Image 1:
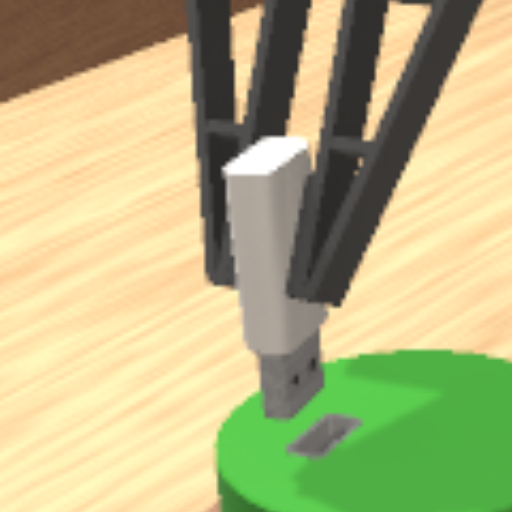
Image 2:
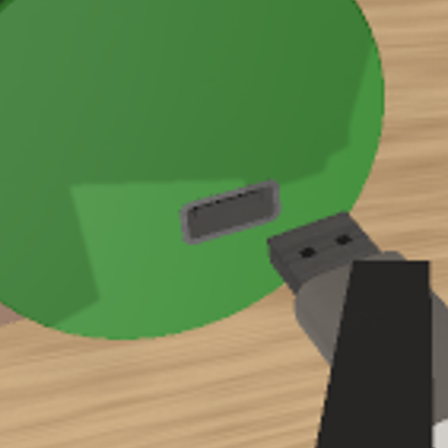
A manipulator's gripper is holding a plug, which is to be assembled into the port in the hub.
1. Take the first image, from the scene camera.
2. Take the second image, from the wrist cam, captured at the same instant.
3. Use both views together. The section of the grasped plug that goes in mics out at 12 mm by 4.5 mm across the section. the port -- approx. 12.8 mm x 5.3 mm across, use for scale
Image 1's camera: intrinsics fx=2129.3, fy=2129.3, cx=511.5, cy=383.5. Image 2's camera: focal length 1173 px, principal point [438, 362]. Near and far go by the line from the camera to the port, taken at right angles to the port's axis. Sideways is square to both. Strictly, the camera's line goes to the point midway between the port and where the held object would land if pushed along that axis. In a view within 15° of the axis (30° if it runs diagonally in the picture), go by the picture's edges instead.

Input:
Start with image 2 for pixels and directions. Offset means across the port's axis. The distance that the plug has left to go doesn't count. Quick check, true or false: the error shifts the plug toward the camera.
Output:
False
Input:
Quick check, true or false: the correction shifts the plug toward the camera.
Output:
True
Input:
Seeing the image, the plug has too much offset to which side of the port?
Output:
The right
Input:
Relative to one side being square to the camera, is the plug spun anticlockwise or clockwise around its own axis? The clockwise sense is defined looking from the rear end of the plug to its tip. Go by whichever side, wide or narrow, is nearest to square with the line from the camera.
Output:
clockwise
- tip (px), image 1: [295, 402]
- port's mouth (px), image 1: [324, 435]
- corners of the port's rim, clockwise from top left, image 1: [289, 450], [330, 415], [358, 421], [318, 456]
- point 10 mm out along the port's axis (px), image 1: [319, 380]
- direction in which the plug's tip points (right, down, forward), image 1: [0.05, 0.89, 0.46]
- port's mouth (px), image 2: [231, 212]
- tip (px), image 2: [307, 235]
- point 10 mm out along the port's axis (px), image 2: [260, 252]
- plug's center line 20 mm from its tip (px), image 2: [378, 323]
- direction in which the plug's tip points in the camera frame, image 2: [-0.51, -0.62, 0.60]
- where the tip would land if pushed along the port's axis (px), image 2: [279, 199]
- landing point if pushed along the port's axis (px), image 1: [300, 455]
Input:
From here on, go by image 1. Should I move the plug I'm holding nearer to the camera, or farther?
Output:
I should move it farther.
